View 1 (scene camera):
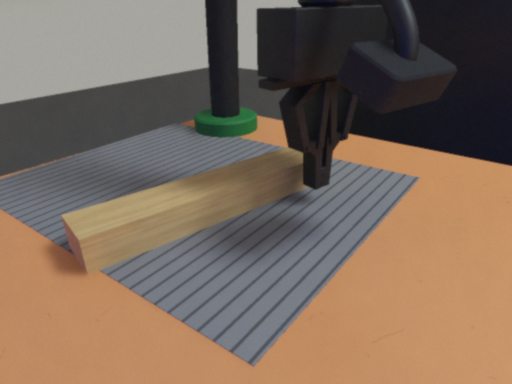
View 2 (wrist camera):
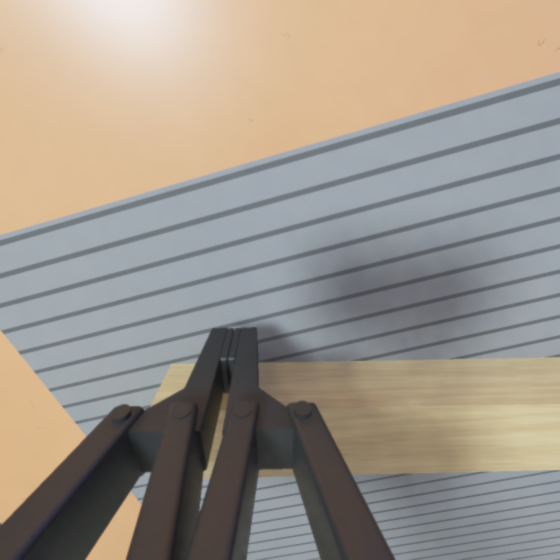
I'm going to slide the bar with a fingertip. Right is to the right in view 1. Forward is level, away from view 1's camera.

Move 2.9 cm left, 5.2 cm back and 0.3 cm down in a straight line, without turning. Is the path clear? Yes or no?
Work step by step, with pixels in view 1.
Path of the gripper's tip: (316, 184) to (287, 216)
Height above the table: 1.6 cm to 1.3 cm
Nothing is in the way.
Answer: Yes
